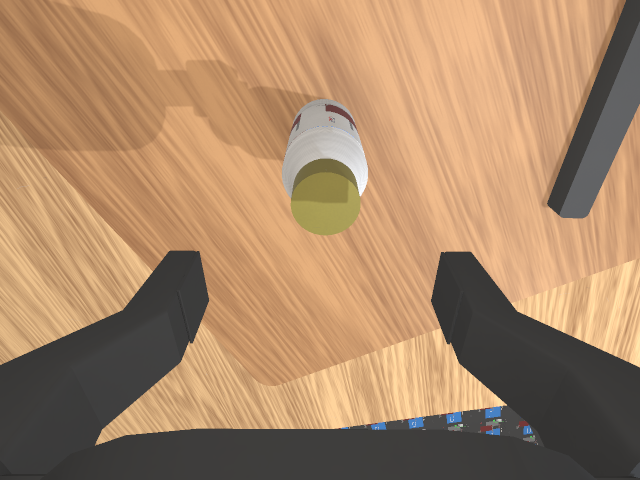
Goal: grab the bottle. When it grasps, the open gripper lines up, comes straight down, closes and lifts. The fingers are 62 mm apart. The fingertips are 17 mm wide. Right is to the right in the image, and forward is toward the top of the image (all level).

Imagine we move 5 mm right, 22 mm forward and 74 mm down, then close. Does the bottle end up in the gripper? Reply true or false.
false
